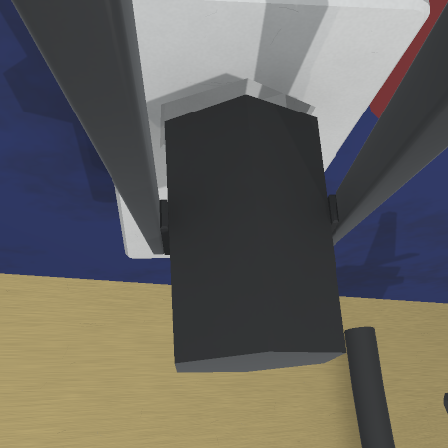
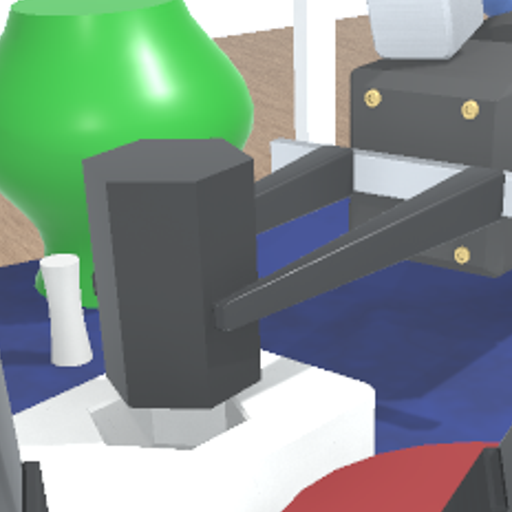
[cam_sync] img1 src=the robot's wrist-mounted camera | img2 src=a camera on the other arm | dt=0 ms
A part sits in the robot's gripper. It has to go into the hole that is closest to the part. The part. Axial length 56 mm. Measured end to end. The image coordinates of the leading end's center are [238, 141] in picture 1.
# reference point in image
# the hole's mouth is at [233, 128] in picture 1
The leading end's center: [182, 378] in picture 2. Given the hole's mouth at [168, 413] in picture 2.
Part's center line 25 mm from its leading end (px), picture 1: [245, 233]
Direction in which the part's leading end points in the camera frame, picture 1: [-0.07, -0.96, 0.27]
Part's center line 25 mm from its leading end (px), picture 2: [176, 286]
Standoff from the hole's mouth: 8 mm
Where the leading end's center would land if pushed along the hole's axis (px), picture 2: [184, 404]
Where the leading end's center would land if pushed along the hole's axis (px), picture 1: [236, 115]
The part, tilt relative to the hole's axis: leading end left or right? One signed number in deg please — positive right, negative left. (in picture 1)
0
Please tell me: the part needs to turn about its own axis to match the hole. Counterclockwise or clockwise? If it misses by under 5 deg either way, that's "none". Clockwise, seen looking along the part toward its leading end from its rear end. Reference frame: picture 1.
none
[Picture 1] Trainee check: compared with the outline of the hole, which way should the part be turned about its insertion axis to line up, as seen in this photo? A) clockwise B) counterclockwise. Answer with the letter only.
A
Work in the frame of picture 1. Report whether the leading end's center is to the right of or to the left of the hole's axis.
Right
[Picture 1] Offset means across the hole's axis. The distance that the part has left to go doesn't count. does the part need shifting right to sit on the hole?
no
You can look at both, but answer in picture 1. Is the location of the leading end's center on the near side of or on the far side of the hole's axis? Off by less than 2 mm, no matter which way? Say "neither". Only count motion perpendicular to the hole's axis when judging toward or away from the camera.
Near side
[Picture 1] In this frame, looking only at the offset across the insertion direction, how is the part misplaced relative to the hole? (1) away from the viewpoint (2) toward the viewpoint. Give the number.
2
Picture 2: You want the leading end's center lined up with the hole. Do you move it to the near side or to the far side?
Near side
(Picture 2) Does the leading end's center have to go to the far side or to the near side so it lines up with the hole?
Near side
